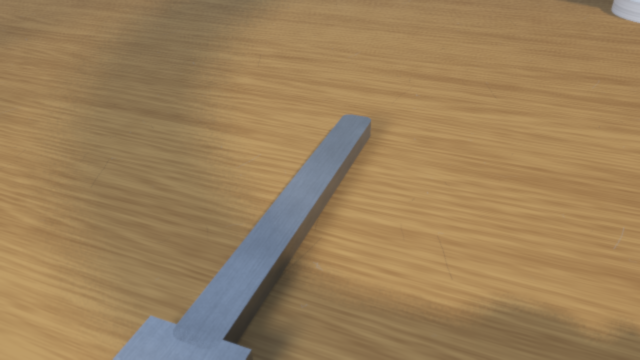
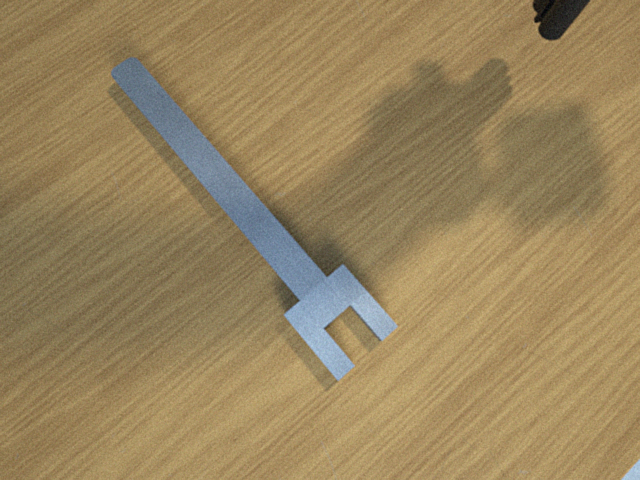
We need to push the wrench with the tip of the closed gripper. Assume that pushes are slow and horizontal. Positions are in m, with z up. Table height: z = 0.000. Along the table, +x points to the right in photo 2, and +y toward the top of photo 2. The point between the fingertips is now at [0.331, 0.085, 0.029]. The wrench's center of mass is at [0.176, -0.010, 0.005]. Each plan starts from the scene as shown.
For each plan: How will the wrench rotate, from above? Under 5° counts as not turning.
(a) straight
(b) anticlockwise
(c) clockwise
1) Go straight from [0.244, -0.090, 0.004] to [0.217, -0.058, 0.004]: a
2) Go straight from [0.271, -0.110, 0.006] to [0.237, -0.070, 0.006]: a
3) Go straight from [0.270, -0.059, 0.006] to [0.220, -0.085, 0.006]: c
